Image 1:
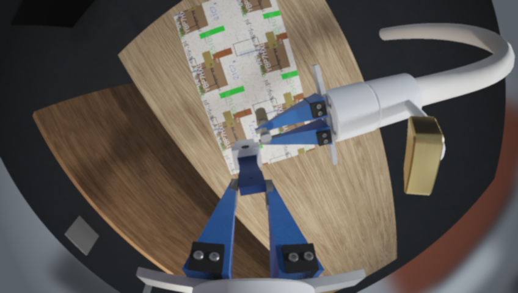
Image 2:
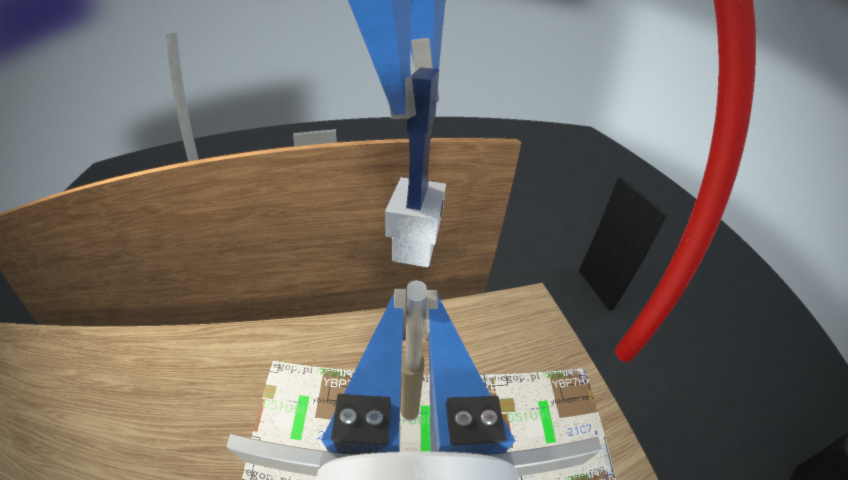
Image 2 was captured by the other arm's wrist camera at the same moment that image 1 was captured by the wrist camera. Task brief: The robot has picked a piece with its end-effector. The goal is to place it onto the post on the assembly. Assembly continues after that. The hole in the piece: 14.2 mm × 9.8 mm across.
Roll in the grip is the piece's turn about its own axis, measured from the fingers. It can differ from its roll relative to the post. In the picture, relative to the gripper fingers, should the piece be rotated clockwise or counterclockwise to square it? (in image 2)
It should be rotated clockwise.

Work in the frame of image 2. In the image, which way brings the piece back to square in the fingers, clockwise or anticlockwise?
clockwise

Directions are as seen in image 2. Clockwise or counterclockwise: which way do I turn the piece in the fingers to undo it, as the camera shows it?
clockwise

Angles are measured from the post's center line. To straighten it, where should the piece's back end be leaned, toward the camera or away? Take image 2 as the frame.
It should be leaned away from the camera.

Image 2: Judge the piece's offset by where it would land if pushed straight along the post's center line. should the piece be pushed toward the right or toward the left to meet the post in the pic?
toward the right

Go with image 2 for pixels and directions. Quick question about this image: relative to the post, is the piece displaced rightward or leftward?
It's displaced leftward.

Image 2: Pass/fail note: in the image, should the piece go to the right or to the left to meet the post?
To the right

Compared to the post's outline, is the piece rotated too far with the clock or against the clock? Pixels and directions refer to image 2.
with

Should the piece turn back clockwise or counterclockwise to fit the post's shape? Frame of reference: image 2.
counterclockwise

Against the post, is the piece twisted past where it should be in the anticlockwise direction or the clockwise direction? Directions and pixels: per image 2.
clockwise

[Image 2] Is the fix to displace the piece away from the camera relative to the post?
No

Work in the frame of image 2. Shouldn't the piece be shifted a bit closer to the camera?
Yes
